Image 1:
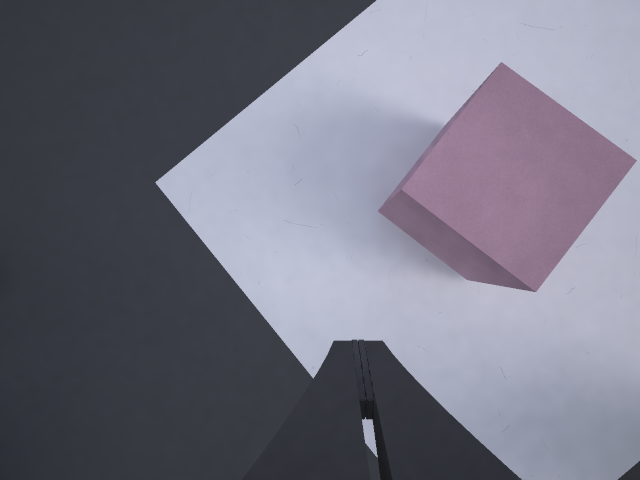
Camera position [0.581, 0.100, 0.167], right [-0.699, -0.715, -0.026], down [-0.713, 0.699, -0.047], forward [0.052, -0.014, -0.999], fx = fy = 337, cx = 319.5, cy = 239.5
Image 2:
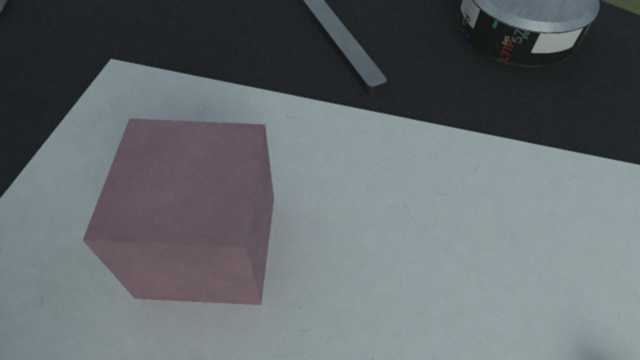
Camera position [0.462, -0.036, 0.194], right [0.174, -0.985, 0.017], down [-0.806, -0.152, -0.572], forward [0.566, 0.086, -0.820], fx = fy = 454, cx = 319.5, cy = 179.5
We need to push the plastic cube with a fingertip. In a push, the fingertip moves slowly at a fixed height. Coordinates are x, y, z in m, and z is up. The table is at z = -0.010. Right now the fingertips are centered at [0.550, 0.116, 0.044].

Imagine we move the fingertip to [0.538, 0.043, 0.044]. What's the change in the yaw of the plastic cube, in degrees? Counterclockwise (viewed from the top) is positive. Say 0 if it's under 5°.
27

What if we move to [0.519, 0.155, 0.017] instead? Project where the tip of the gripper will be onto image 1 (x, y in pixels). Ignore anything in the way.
[338, 446]

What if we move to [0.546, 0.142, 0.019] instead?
[315, 381]
